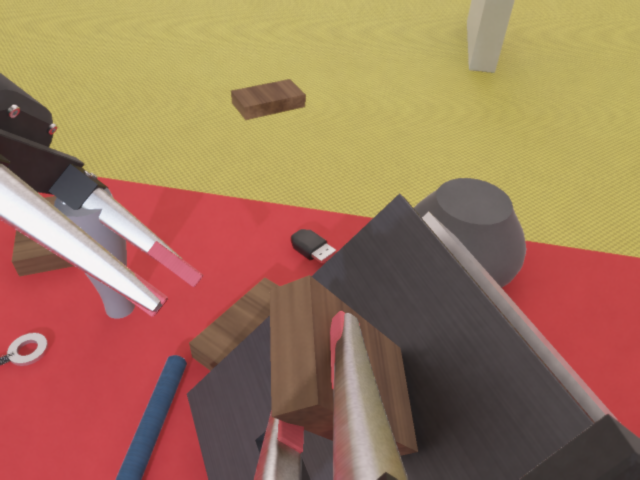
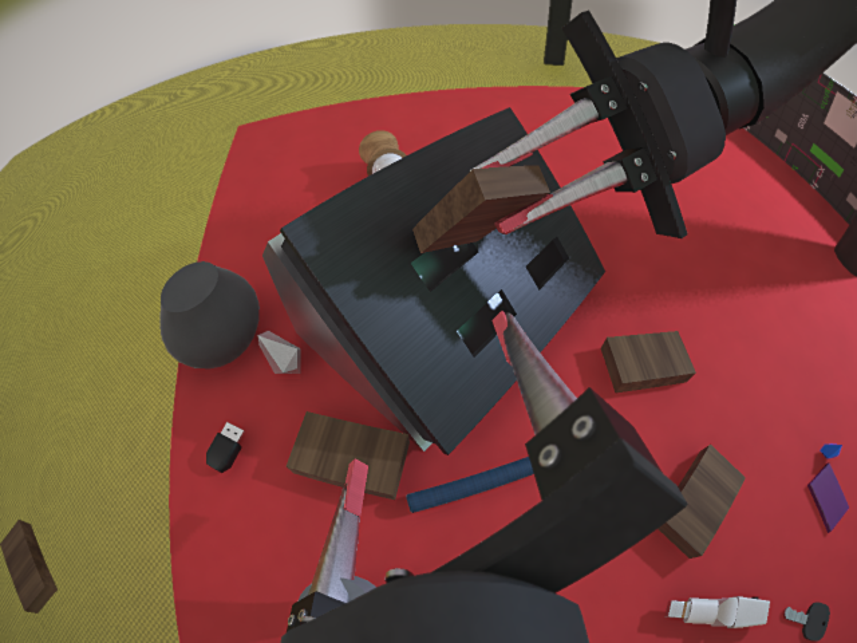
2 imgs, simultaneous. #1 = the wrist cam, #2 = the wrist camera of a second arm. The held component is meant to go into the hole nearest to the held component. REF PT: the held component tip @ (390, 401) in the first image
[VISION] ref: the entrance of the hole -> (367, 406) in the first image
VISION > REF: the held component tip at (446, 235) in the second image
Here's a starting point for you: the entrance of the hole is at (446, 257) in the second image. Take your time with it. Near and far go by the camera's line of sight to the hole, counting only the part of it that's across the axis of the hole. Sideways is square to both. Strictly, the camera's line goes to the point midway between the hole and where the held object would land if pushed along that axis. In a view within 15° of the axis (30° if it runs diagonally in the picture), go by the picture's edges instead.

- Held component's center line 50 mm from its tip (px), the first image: (315, 356)
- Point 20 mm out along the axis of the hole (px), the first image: (335, 397)
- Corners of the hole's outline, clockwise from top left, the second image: (410, 263), (461, 225), (479, 252), (430, 292)
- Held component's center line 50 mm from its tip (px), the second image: (498, 193)
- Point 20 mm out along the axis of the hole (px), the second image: (468, 248)
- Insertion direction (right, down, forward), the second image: [-0.48, 0.08, 0.87]
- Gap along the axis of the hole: 3.0 mm
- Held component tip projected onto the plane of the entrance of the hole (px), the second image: (443, 236)
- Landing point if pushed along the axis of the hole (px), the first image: (395, 402)
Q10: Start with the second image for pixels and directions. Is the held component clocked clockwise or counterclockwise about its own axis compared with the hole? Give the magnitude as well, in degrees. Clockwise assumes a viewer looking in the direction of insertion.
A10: Clockwise, 21 degrees
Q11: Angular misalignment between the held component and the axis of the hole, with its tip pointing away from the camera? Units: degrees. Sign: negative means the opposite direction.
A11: 2
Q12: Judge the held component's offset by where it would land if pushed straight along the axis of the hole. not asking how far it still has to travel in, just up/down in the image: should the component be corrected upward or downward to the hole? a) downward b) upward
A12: a
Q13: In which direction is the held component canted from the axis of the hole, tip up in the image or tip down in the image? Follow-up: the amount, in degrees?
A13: Down, 7 degrees
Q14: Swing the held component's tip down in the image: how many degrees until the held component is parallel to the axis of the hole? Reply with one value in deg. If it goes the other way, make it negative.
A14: -7
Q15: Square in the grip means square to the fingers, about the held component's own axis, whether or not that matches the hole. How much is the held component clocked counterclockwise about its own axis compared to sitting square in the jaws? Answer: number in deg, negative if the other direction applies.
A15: -21
